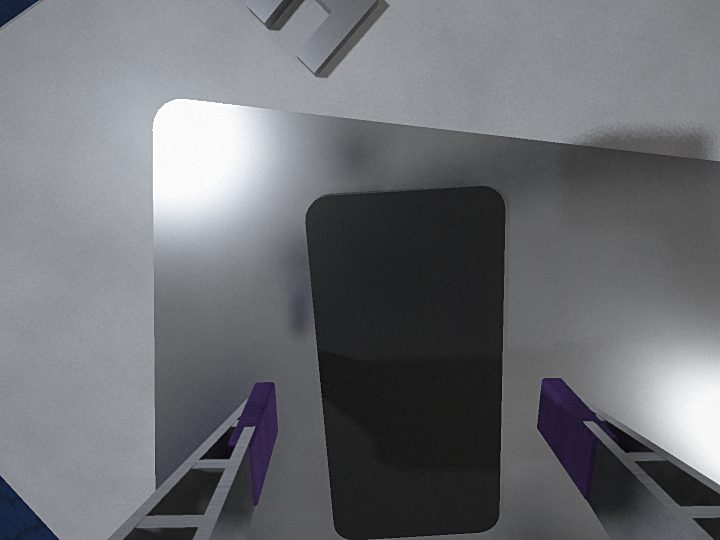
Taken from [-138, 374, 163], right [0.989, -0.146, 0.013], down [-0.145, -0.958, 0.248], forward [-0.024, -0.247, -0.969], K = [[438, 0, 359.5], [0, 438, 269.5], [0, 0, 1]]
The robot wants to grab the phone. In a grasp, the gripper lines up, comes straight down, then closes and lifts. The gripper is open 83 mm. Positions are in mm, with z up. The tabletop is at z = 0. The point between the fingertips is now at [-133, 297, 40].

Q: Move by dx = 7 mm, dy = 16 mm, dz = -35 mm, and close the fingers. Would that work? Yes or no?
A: Yes

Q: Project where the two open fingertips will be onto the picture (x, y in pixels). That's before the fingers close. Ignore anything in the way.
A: [302, 317] and [517, 314]

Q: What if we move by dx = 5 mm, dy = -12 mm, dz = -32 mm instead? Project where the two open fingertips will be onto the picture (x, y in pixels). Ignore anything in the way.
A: [309, 387] and [519, 384]

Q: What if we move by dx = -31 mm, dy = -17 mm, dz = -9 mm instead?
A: [202, 448] and [441, 444]
